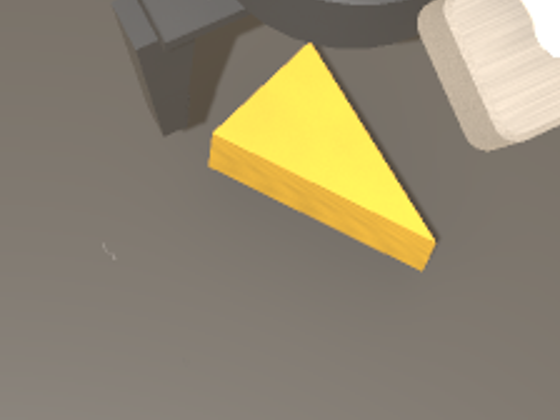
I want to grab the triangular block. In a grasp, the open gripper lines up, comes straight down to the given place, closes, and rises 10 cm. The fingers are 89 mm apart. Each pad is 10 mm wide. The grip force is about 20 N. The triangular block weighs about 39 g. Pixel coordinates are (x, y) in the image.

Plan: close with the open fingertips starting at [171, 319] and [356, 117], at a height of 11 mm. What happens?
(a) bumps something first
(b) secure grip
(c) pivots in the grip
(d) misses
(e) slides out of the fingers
b
